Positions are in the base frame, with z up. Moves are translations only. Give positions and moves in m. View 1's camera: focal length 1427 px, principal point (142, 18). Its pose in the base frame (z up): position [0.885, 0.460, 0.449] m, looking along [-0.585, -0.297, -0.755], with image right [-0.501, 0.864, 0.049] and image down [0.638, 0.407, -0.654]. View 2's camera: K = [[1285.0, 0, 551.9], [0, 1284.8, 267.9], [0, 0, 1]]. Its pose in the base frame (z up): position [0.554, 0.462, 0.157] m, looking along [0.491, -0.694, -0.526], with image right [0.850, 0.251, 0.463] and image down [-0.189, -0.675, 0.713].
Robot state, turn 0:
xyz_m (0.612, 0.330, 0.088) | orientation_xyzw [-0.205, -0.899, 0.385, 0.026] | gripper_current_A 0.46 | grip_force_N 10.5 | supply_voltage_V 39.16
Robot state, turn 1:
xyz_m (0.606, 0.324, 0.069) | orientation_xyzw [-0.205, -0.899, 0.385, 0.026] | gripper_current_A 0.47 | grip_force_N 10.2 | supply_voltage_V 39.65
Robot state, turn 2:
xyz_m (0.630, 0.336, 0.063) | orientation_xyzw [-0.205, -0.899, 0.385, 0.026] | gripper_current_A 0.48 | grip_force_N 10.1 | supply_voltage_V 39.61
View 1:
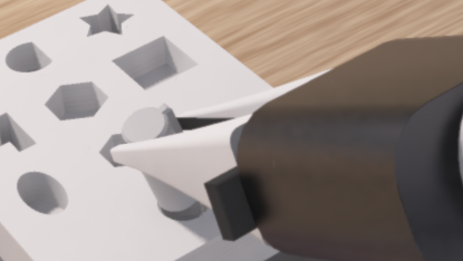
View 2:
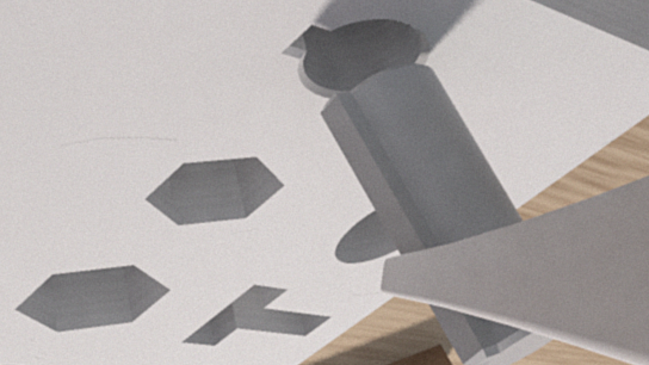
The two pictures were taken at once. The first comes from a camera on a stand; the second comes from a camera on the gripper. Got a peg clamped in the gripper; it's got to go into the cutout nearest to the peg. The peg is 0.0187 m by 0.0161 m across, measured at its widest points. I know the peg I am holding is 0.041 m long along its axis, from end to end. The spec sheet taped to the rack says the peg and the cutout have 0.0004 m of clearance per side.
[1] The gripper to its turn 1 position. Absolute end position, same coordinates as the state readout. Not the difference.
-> (0.606, 0.324, 0.069)

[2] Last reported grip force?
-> 10.1 N
